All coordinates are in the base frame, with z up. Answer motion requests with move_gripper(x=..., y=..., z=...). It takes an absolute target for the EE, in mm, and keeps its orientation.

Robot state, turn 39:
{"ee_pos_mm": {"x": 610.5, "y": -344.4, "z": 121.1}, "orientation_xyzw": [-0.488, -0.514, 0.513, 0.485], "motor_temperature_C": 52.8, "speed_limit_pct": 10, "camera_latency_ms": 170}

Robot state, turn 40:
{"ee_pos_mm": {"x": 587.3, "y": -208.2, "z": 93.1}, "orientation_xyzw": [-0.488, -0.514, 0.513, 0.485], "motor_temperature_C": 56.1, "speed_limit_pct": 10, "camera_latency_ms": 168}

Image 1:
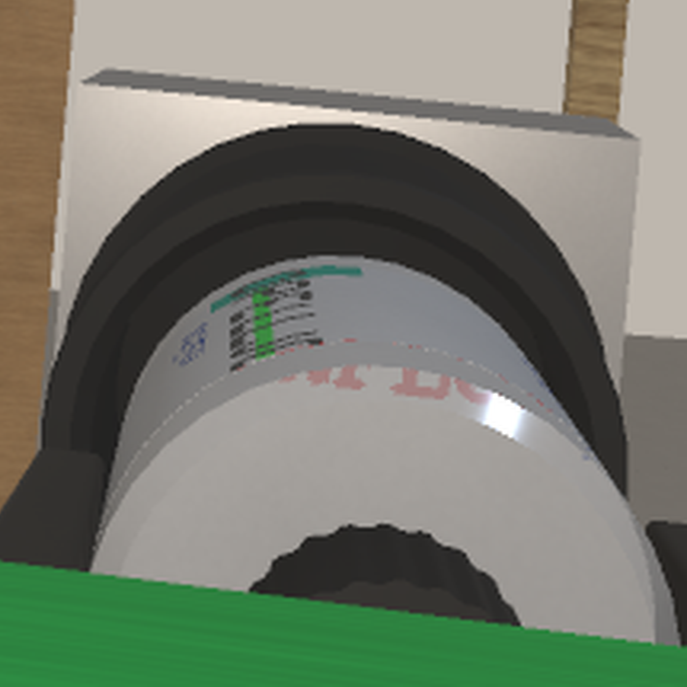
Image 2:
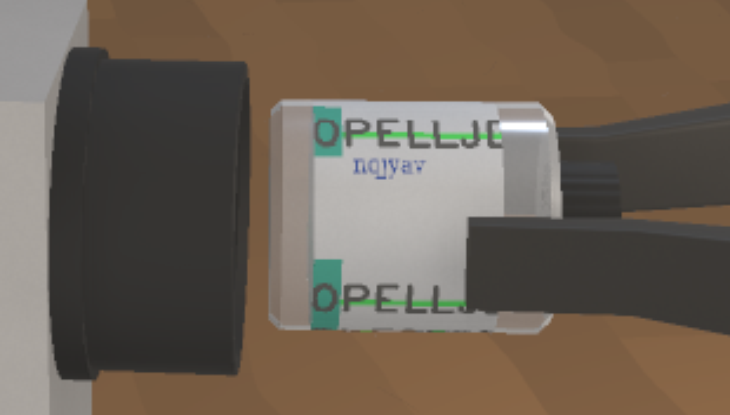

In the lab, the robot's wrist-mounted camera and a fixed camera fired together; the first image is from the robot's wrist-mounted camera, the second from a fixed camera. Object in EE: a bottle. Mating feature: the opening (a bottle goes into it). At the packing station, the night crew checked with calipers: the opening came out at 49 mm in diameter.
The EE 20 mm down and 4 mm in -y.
move_gripper(x=587.3, y=-212.2, z=73.1)
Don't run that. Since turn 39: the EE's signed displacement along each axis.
{"x": -23.2, "y": 136.2, "z": -28.0}
